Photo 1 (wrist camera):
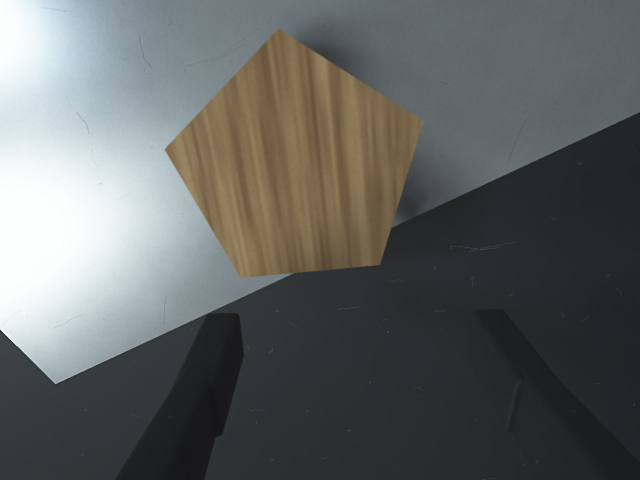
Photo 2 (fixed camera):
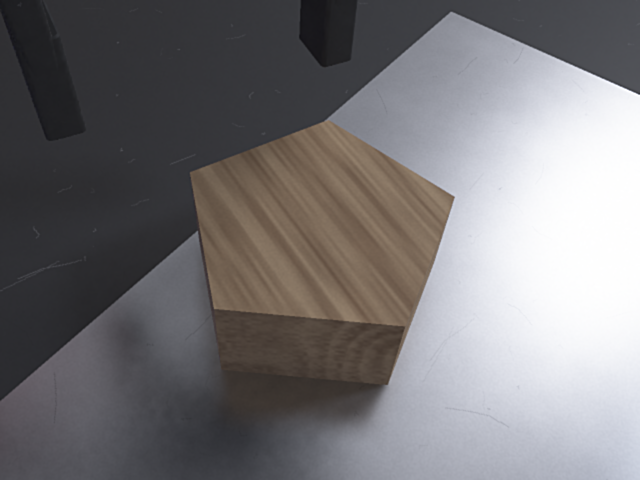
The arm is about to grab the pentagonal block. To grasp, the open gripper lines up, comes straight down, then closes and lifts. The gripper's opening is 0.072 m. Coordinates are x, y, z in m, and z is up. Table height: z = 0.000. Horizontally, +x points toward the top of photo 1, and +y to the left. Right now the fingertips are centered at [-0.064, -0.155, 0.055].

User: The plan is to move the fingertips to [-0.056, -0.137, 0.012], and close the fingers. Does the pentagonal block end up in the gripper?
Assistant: Yes
